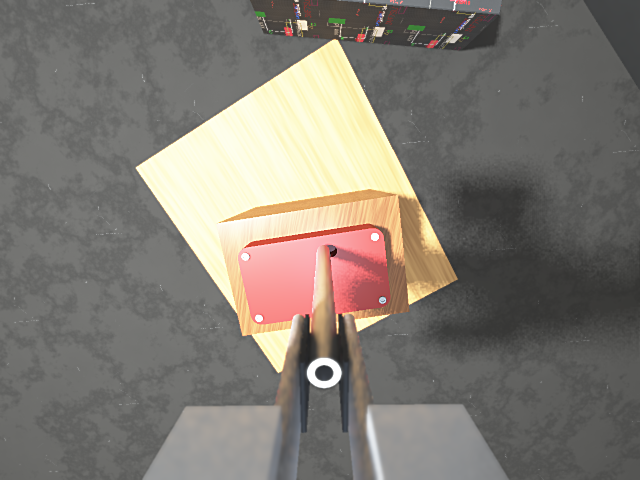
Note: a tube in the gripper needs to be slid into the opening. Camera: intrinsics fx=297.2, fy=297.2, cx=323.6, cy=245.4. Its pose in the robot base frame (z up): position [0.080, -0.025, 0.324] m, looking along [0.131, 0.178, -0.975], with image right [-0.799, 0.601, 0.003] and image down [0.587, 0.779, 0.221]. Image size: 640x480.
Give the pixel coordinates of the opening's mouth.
(330, 251)
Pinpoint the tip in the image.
(323, 251)
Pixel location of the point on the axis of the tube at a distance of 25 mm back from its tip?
(323, 263)
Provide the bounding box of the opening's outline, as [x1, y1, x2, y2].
[324, 244, 337, 257]
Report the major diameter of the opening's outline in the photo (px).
13
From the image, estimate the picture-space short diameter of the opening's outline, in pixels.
12
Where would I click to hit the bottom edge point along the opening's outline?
(330, 257)
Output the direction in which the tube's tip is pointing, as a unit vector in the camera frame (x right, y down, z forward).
[0.00, -0.23, 0.97]
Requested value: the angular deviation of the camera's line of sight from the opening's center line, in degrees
14
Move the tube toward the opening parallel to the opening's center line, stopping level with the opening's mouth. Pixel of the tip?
(323, 248)
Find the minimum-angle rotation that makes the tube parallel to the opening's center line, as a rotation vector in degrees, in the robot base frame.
[0, 0, 0]
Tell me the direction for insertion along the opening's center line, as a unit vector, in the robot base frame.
[0.00, 0.00, -1.00]
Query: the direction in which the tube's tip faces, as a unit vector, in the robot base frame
[0.00, 0.00, -1.00]
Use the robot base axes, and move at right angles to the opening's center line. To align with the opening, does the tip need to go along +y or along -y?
+y
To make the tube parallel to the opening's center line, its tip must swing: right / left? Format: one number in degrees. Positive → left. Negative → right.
0
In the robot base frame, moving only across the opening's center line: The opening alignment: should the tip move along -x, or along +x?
-x
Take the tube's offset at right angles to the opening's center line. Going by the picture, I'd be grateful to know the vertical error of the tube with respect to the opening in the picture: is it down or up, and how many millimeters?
Up, 1.6 mm
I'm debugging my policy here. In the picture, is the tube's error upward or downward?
Upward
